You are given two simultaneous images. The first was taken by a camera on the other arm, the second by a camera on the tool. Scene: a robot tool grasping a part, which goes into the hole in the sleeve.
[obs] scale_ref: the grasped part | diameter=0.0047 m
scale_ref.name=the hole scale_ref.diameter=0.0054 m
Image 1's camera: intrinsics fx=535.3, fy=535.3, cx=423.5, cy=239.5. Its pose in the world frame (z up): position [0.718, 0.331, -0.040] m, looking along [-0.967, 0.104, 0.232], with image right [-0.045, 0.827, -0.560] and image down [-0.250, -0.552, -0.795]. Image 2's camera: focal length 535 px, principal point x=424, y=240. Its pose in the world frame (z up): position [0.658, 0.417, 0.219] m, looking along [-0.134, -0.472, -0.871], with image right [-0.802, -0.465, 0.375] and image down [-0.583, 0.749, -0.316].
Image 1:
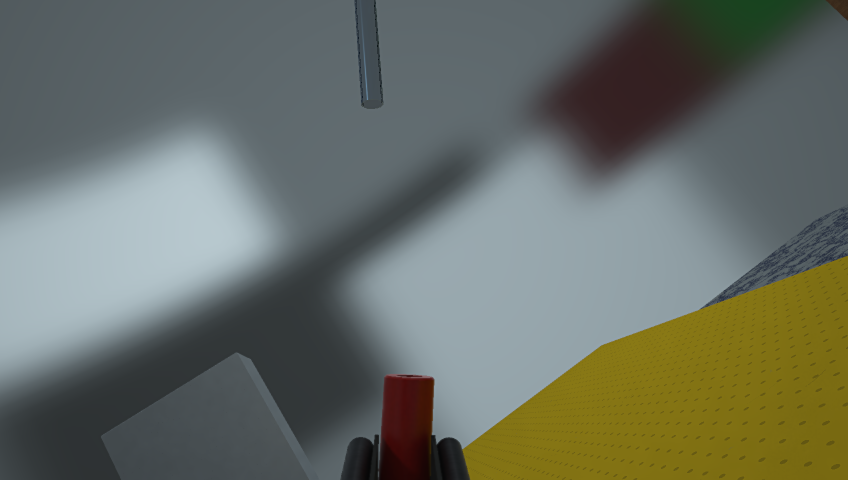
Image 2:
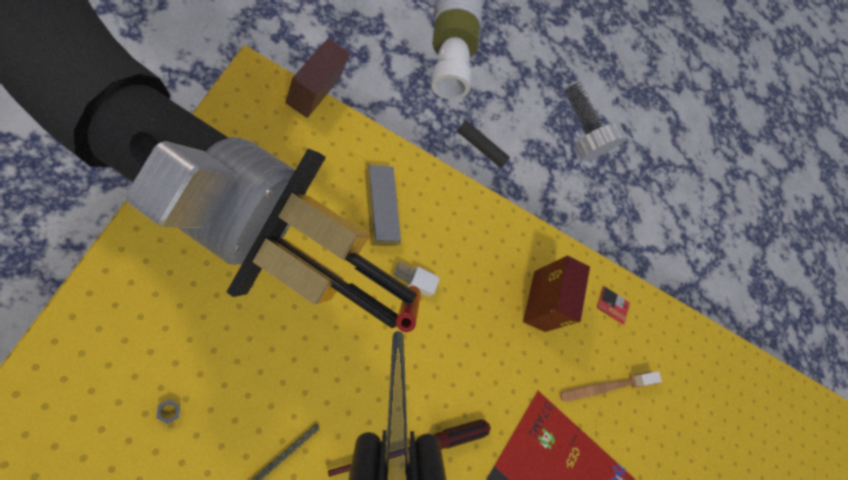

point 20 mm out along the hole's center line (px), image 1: x=414, y=279
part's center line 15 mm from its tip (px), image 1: x=367, y=40
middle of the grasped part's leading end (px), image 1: x=372, y=104
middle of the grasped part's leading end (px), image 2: x=398, y=336
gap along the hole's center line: 56.2 mm
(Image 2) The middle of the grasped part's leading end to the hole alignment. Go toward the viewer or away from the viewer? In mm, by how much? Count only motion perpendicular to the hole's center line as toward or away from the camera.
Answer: 12.2 mm away
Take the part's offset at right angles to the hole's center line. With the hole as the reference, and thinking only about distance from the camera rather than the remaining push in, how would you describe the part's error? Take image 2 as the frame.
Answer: Closer to the camera than the target
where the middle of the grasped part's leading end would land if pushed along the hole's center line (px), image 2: x=407, y=299
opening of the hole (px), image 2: x=406, y=322
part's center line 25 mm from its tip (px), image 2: x=397, y=353
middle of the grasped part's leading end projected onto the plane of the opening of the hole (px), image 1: x=353, y=375
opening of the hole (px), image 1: x=409, y=375
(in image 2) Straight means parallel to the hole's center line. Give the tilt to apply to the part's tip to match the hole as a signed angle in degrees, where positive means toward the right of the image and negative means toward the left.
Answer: +3°
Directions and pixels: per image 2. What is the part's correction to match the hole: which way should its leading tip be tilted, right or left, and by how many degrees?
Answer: Right, 3 degrees
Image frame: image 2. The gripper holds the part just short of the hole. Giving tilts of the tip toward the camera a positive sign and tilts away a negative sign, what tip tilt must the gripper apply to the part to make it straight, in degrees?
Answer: +7°
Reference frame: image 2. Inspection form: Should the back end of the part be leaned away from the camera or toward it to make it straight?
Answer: The back end should be leaned 7° away from the camera.
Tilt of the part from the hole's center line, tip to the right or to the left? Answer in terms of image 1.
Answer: right
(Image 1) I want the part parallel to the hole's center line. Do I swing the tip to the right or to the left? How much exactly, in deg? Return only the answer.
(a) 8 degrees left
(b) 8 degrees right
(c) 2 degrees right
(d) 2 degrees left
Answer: a
